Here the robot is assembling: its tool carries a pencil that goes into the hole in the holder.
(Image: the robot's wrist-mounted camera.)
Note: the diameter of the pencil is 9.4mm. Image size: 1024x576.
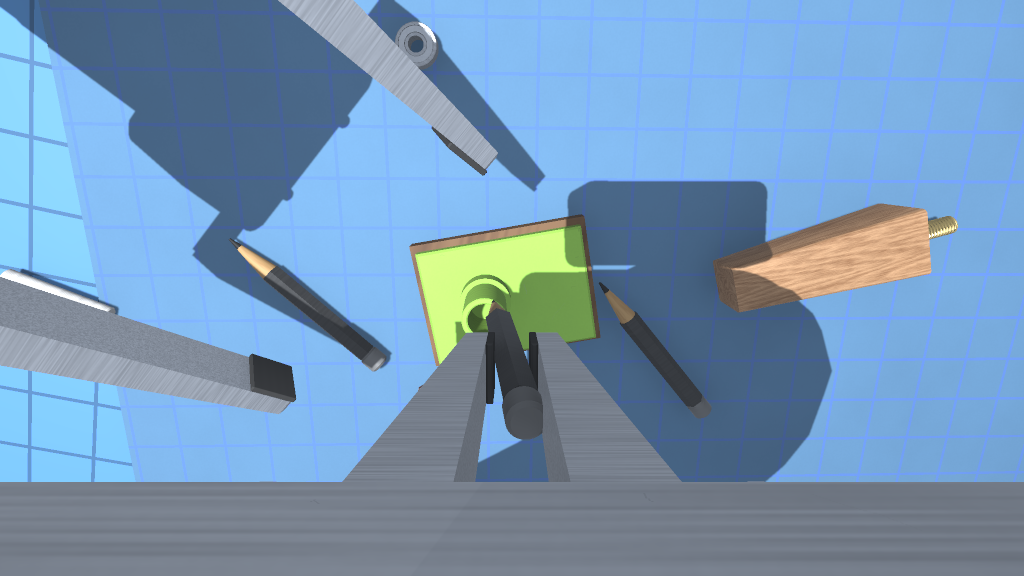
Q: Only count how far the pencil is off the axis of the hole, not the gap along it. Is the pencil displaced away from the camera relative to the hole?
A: No
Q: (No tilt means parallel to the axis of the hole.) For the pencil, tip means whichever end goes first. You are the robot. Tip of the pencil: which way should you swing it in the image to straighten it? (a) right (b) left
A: a
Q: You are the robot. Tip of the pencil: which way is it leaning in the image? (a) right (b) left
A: b
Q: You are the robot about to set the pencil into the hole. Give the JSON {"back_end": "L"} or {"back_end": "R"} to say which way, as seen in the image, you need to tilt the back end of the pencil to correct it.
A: {"back_end": "L"}
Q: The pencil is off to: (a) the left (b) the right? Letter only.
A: b
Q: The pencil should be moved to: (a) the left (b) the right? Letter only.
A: a
